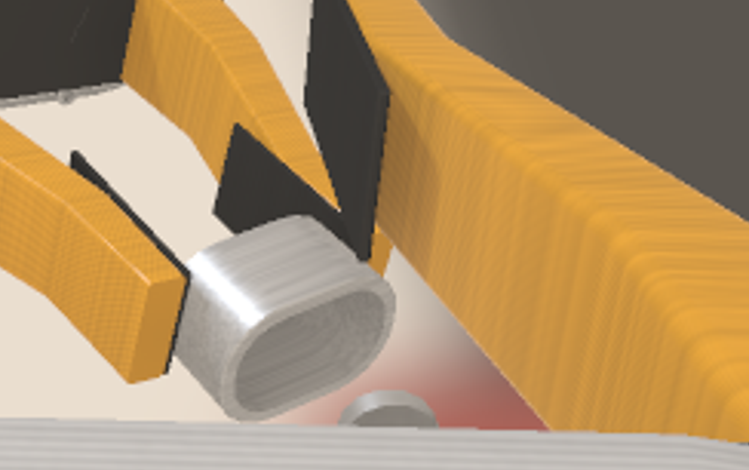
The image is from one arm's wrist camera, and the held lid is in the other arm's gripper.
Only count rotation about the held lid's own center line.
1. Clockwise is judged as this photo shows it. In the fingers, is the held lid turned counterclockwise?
Yes
